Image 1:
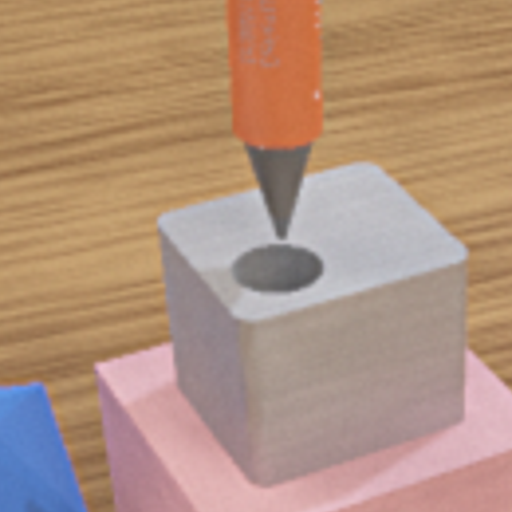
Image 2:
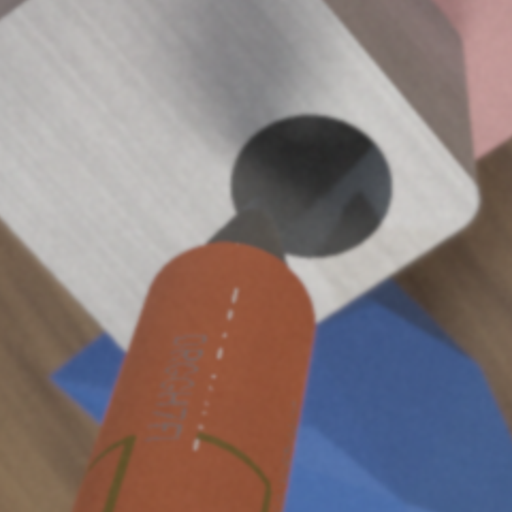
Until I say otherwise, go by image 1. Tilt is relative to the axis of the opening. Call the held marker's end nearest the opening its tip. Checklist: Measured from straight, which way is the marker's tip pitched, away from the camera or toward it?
The tip is pitched 3° toward the camera.

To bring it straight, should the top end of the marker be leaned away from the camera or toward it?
Lean it 3 degrees toward the camera.

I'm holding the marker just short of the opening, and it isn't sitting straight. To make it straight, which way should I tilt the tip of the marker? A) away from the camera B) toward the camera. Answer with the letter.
A

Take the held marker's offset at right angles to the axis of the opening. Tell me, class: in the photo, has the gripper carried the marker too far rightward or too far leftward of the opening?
It has carried it too far rightward.

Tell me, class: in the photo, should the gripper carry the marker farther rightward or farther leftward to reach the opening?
It should carry it farther leftward.

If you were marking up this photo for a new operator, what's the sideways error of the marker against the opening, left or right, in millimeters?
Right, 1 mm

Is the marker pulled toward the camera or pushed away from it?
pushed

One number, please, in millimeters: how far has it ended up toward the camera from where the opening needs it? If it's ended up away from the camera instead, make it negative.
-5 mm

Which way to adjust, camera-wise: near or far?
Near.
